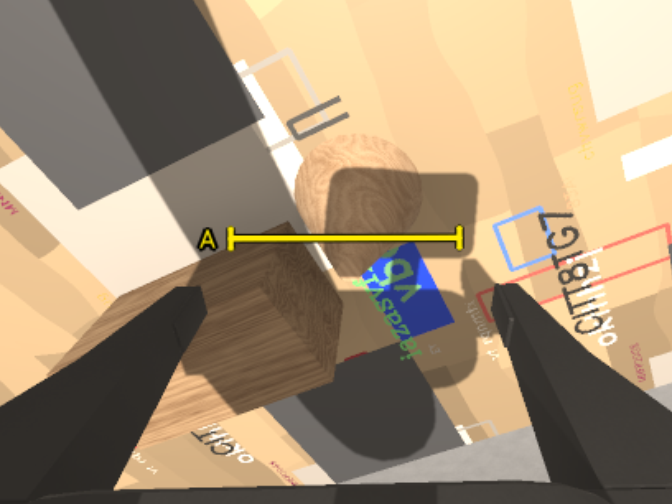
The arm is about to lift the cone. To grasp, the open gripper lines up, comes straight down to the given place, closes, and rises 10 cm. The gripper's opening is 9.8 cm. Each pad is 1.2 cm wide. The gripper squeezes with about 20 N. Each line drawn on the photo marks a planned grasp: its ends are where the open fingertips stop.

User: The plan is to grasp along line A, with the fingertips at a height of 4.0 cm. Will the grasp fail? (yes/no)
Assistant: no
